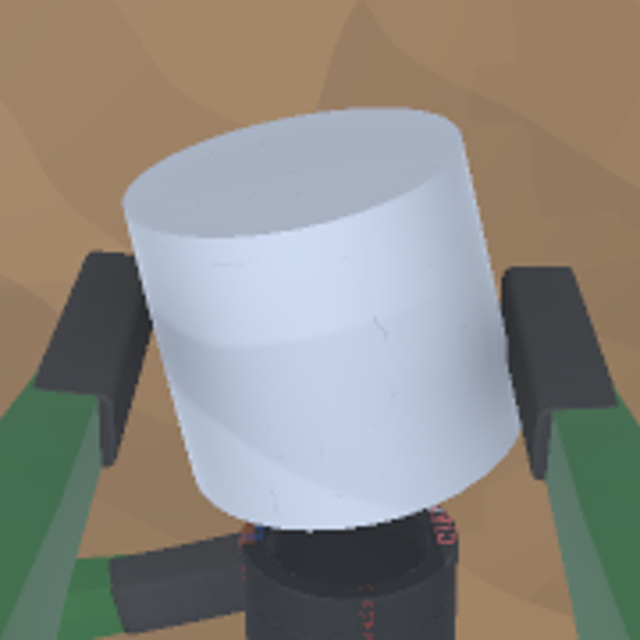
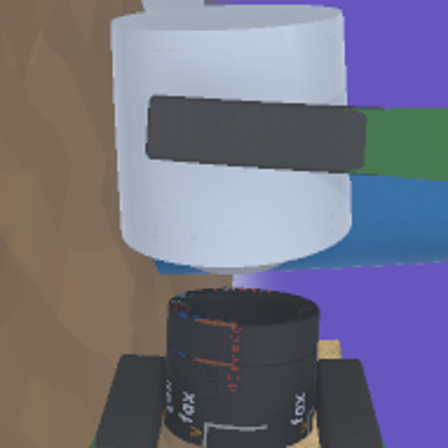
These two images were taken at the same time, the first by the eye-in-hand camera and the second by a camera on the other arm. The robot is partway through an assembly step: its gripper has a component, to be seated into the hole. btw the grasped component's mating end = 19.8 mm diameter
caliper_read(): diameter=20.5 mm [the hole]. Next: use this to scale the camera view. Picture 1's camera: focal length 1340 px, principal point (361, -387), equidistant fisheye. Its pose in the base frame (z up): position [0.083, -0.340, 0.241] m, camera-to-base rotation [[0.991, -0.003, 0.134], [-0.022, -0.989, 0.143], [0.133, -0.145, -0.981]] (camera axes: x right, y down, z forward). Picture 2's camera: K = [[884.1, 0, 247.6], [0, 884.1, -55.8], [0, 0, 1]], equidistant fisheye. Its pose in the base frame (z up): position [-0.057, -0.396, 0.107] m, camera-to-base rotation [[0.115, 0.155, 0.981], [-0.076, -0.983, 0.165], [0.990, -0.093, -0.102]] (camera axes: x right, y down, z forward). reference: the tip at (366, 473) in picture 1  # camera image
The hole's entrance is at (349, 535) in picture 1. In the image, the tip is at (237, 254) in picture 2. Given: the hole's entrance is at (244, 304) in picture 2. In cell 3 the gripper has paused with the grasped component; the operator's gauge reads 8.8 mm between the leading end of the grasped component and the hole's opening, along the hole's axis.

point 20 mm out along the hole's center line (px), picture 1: (347, 412)
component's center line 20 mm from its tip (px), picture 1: (334, 344)
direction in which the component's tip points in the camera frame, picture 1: [0.20, 0.98, -0.06]
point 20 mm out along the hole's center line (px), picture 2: (248, 197)
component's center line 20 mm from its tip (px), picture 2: (232, 151)
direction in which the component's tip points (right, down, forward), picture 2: [0.04, 1.00, 0.03]
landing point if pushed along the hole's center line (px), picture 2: (235, 300)
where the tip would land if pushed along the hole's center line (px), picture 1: (367, 525)

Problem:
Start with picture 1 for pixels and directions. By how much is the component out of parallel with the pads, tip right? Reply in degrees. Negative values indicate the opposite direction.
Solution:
13

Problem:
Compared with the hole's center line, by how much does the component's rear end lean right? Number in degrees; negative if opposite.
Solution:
-11

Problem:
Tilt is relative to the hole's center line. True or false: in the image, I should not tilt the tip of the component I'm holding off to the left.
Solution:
False

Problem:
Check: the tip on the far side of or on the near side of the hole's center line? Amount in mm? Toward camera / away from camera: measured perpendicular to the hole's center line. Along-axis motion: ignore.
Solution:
2.1 mm to the far side

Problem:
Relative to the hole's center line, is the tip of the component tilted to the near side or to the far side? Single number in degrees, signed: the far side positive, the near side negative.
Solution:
-2

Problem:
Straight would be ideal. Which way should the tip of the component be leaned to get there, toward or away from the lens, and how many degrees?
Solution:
Away from the lens, 2°

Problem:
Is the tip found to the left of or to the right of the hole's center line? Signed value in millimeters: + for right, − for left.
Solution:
2.3

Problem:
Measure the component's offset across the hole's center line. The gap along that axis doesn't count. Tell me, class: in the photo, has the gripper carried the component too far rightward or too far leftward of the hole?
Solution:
It has carried it too far rightward.
